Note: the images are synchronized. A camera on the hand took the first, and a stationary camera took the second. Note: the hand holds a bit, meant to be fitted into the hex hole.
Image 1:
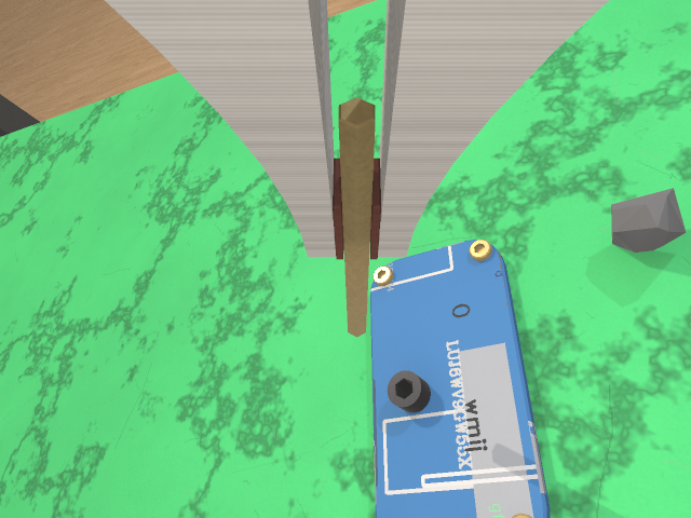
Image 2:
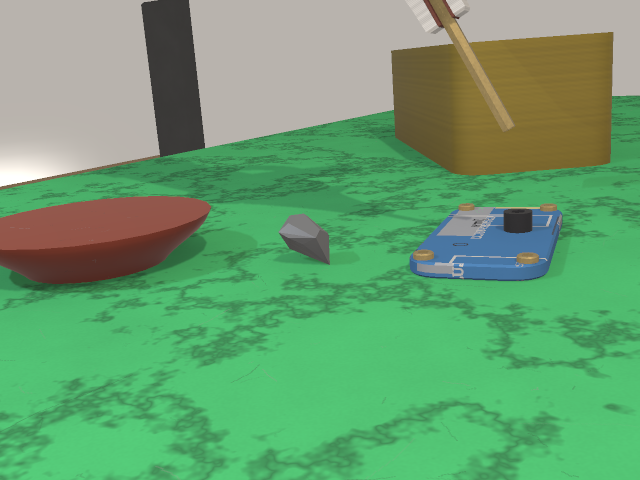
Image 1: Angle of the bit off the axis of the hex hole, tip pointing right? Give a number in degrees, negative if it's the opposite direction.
-28
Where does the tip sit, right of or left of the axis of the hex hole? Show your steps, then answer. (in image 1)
Tip at (356, 327), hex hole at (403, 388)
Gap along the axis ≈ 29.0 mm
Pushed straight in, it lands at (408, 365)
Its miss has a component of 5.6 px right
Scale that way ≈ 3.49 px/mm
Offset = 5.6 / 3.49 = 1.6 mm
Answer: Right
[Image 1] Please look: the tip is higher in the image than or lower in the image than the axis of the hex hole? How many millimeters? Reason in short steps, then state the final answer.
Tip at (356, 327), hex hole at (403, 388)
Gap along the axis ≈ 29.0 mm
Pushed straight in, it lands at (408, 365)
Its miss has a component of 21.9 px up in the image
Scale that way ≈ 3.67 px/mm
Offset = 21.9 / 3.67 = 6.0 mm
Answer: Higher, 6.0 mm
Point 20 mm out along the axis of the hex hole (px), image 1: (369, 366)
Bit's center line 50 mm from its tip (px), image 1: (356, 202)
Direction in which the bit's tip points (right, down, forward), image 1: [0.00, 0.47, 0.88]
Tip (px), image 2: (509, 129)
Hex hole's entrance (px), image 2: (517, 211)
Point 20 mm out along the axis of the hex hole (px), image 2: (517, 153)
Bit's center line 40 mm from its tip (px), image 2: (450, 24)
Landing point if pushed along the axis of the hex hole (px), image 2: (510, 214)
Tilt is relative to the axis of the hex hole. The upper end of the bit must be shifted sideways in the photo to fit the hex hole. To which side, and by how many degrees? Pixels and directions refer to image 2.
Right, 28°
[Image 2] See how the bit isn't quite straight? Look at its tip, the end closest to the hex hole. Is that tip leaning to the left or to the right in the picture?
Right
